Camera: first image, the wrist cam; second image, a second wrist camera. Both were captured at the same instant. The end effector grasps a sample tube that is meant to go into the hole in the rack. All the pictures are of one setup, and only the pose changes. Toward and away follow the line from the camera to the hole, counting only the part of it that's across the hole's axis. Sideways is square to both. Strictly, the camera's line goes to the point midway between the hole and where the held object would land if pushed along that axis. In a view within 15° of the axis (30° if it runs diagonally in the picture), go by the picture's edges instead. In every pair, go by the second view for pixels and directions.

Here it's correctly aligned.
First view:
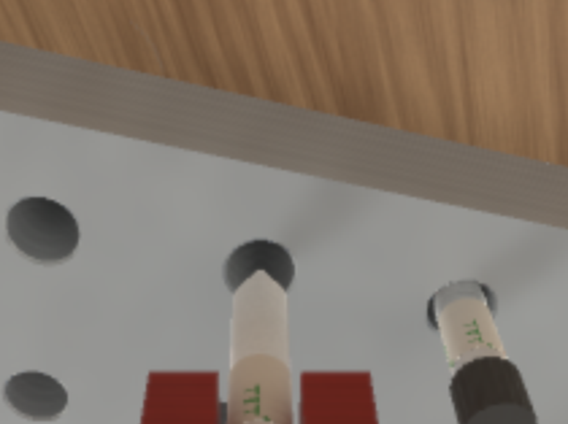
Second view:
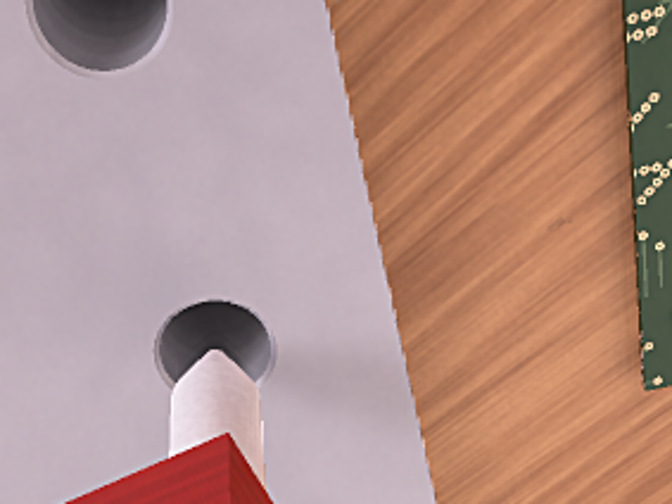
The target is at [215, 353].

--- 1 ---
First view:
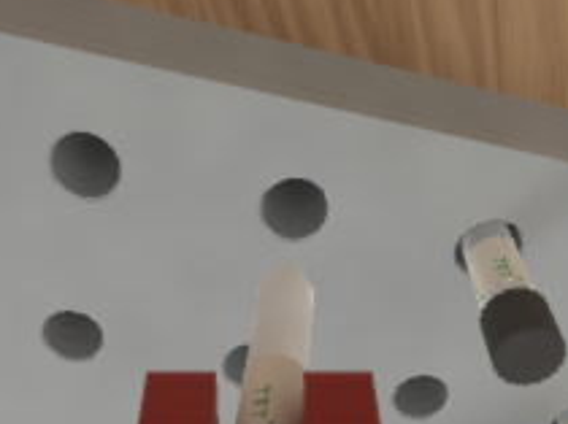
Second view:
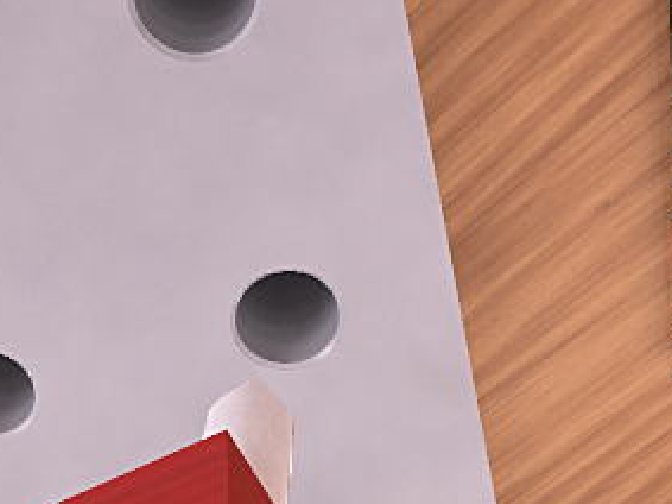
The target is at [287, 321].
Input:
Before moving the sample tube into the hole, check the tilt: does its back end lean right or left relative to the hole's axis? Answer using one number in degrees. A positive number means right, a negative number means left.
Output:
-5

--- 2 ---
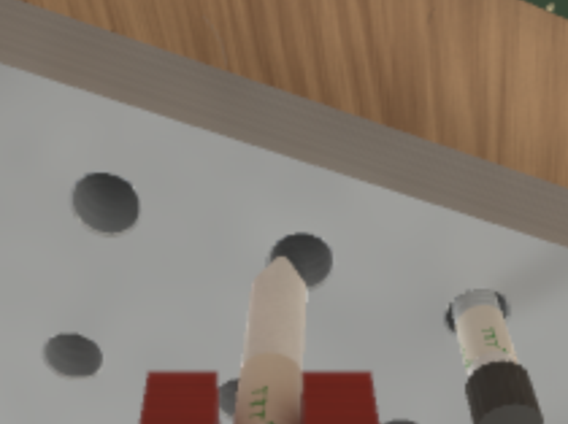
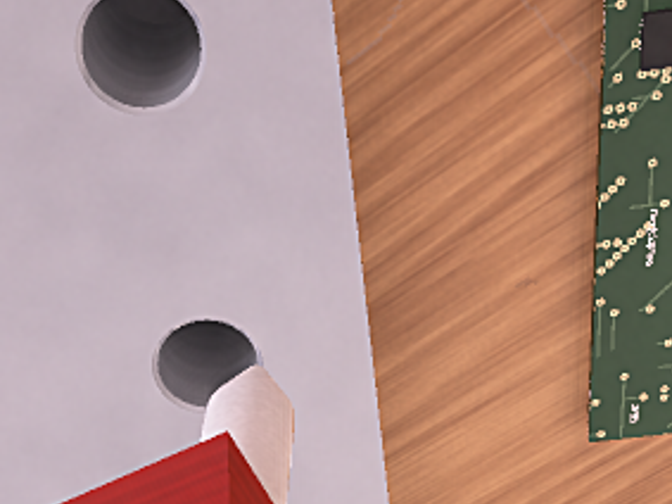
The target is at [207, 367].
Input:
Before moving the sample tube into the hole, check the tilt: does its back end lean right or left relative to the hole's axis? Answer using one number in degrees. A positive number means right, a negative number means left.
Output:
-4

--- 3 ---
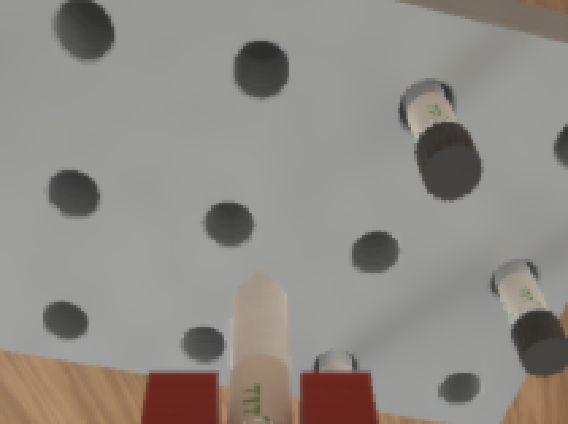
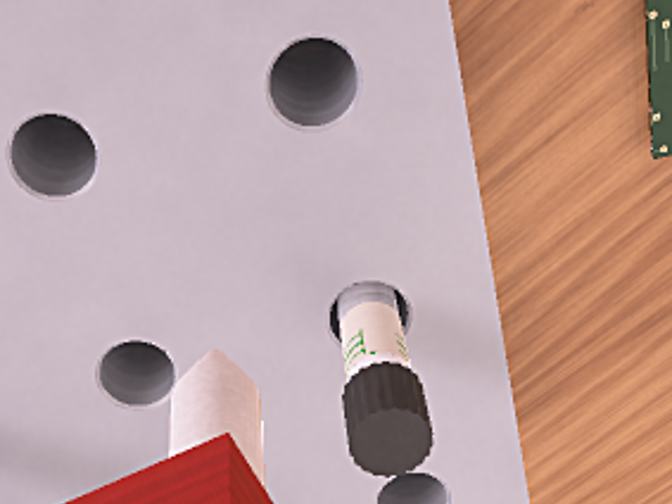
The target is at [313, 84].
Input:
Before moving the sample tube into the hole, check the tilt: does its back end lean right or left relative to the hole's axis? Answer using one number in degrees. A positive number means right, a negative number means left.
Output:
0

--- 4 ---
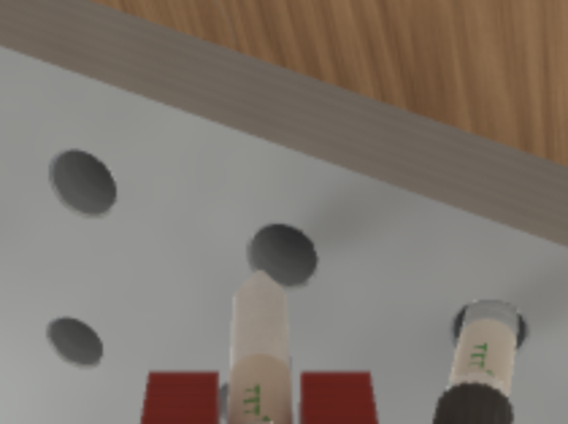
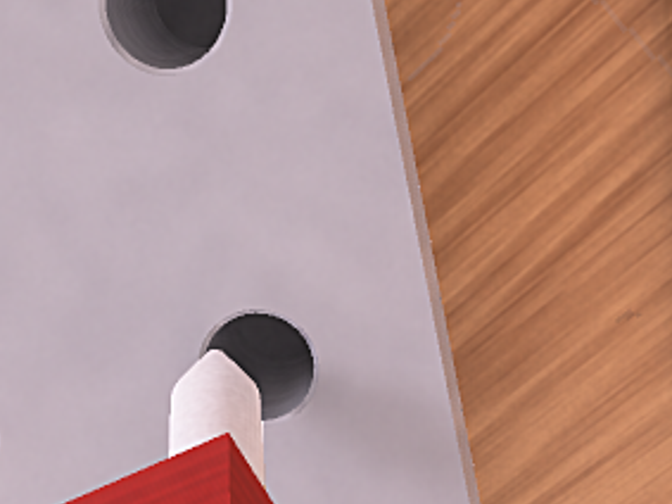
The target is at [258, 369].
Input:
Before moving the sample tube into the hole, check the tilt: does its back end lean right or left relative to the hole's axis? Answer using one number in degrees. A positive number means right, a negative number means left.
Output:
+14
